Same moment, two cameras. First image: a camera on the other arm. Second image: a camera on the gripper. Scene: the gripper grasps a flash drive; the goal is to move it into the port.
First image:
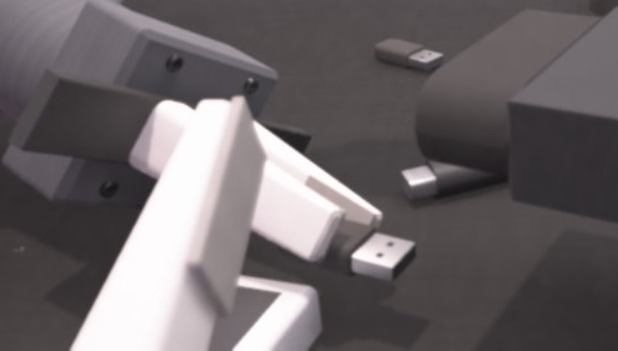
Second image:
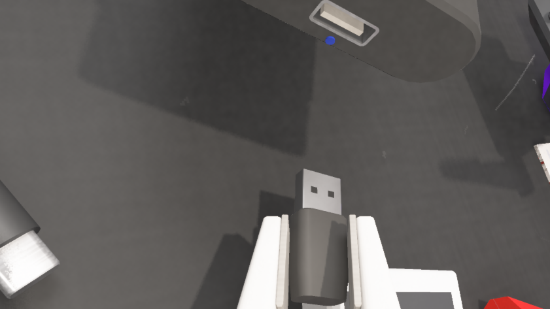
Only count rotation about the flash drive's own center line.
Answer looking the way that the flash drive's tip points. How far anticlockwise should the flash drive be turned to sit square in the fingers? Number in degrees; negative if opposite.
31
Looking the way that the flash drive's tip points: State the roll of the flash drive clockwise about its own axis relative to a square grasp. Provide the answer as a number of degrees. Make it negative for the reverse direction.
31
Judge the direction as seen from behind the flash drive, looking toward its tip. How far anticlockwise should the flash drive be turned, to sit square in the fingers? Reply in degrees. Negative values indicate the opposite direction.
31
